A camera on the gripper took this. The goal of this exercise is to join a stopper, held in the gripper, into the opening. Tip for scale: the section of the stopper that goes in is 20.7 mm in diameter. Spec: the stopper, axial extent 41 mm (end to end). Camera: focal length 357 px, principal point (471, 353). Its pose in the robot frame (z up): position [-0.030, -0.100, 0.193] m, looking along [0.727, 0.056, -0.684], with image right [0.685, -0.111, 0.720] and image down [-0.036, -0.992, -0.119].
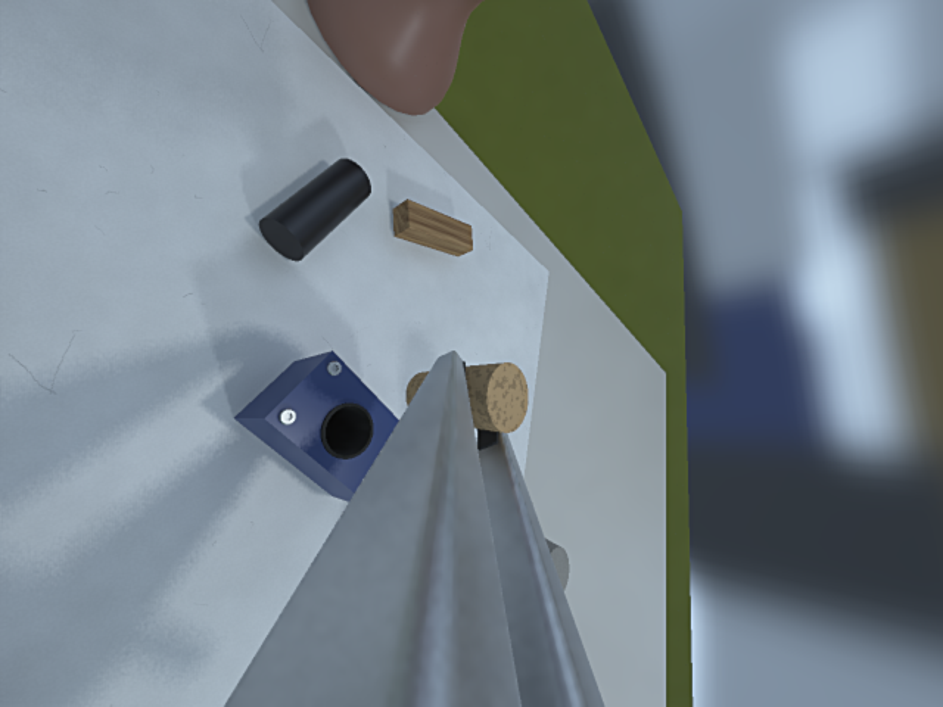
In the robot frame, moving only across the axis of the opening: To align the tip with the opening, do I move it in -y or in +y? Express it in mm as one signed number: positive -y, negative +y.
12.5
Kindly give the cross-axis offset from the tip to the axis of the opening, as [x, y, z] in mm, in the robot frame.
[-13.4, -12.5, 0.0]
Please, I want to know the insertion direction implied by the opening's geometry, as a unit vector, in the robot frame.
[0.00, 0.00, -1.00]
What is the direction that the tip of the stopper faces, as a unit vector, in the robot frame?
[-0.03, 0.06, -1.00]
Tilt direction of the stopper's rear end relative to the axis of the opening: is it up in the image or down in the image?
Down
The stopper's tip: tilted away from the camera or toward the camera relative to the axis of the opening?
Toward
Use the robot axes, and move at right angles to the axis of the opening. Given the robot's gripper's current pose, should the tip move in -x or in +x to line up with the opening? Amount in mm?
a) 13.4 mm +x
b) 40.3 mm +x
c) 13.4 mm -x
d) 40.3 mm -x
c
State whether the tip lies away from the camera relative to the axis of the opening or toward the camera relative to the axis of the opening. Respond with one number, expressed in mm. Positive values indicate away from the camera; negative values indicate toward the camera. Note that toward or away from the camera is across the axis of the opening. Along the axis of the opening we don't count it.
11.4
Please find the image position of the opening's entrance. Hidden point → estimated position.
(349, 430)
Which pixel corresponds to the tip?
(423, 394)
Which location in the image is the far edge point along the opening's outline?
(371, 429)
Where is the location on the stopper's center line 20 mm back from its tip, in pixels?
(460, 395)
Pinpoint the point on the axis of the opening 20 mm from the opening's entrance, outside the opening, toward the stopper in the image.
(374, 432)
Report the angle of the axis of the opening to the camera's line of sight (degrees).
28°
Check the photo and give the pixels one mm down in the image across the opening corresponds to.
2.4
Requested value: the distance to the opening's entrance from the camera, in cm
16.6 cm
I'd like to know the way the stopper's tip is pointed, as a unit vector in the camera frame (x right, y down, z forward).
[-0.74, 0.06, 0.67]
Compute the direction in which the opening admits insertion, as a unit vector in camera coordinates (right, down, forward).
[-0.72, 0.12, 0.68]
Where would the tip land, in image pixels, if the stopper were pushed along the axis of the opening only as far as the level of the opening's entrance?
(374, 397)
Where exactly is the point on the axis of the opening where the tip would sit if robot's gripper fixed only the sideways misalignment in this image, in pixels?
(398, 433)
